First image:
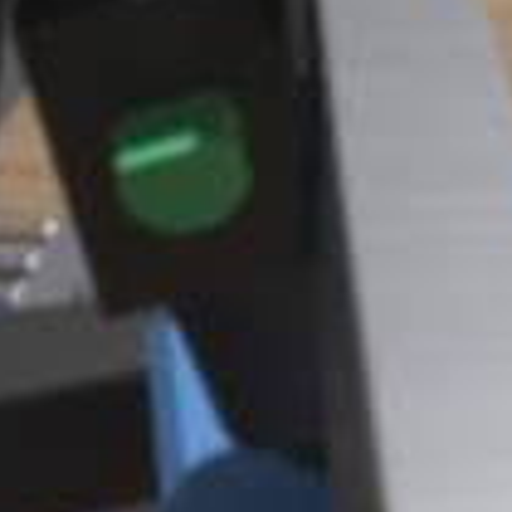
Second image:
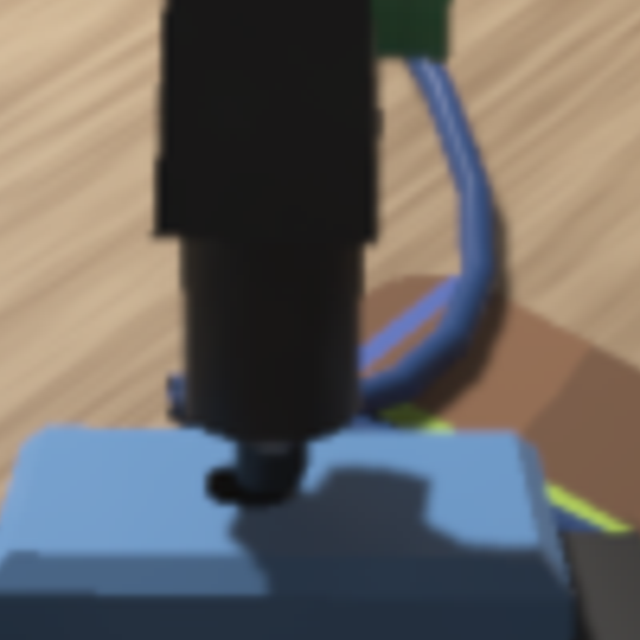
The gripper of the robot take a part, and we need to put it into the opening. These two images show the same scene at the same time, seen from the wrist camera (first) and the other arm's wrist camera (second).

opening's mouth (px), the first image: (354,439)
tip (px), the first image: (326,439)
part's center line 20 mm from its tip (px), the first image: (233,217)
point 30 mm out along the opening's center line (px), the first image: (304,79)
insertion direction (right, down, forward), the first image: [0.14, 0.86, 0.48]
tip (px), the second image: (272,469)
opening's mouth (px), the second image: (250,484)
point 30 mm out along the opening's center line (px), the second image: (252,18)
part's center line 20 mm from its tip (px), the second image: (272,182)
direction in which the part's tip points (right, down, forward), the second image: [-0.01, 0.82, 0.57]
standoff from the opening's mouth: 0.0018 m
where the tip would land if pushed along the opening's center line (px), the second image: (272,495)
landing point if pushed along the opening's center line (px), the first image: (329,459)

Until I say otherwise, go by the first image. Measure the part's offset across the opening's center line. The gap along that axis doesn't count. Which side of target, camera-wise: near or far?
Near.

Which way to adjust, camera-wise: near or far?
Far.

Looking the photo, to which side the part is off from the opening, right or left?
Left

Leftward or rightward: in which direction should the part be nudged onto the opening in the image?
Rightward

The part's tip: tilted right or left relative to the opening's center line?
right

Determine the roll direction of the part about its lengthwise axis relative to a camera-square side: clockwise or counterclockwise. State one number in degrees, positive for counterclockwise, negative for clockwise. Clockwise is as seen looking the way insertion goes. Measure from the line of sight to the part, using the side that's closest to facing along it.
-10.8
